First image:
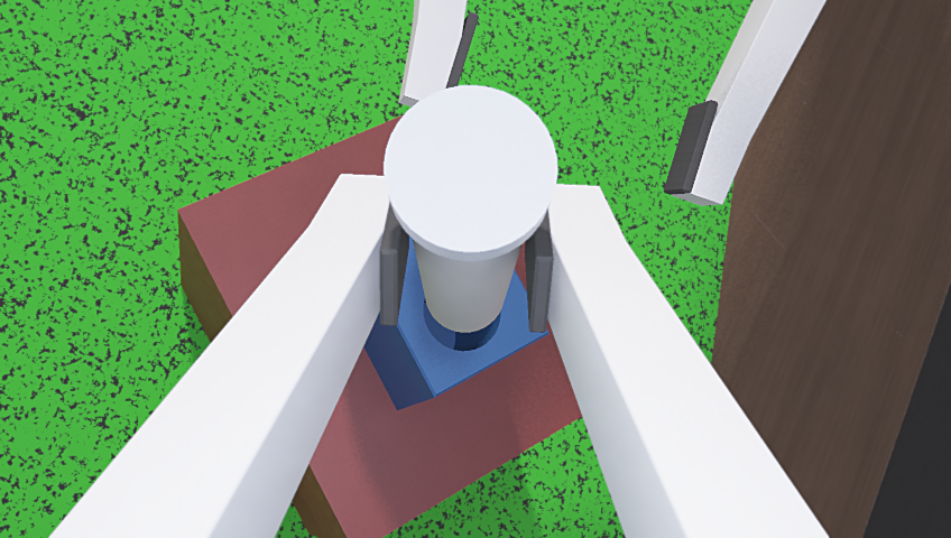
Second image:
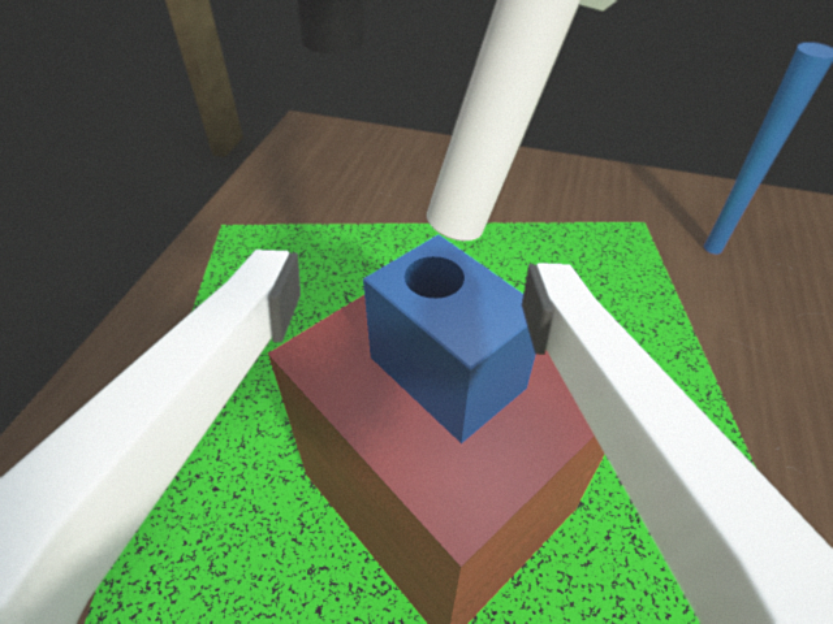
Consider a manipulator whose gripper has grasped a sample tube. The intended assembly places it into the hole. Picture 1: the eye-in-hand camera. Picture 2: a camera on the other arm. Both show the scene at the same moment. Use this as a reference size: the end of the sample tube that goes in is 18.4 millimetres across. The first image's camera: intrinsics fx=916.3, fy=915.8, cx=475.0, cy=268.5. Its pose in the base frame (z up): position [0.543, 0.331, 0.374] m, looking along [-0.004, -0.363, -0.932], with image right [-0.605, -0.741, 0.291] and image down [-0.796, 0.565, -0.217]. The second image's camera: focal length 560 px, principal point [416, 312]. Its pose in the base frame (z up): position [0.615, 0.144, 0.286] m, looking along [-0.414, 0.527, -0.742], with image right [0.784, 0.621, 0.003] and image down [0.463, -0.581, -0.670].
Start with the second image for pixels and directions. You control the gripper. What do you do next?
Tilt the sample tube's rear end 15 deg to the left and 7 deg nearer to the camera, pivoting on its tip. Shift the sample tube 5.4 mm to the left and 1.6 mm nearer to the camera. Then slide it straight in.
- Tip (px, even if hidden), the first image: [464, 293]
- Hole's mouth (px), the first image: [462, 311]
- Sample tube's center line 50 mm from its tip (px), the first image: [467, 246]
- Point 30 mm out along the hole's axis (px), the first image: [499, 287]
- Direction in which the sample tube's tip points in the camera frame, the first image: [-0.02, 0.19, 0.98]
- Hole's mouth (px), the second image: [434, 276]
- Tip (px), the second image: [453, 224]
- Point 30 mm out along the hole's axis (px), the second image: [437, 205]
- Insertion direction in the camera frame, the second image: [0.00, 0.67, 0.74]
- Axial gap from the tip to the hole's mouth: 21.6 mm
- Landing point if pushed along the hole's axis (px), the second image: [450, 274]
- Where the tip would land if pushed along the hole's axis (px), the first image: [440, 309]
